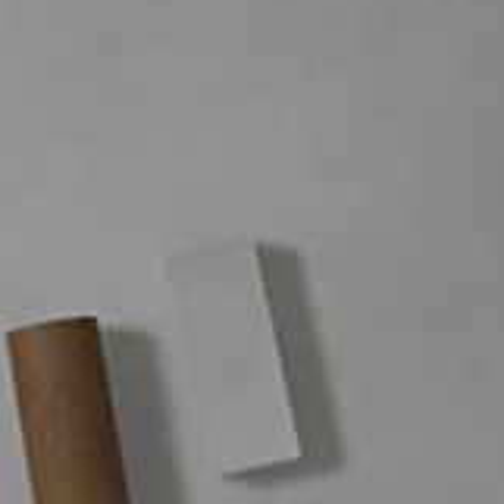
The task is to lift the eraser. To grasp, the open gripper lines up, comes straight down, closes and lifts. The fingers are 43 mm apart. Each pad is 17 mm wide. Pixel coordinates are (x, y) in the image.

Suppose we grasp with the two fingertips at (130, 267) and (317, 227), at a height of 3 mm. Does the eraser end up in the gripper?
Yes.
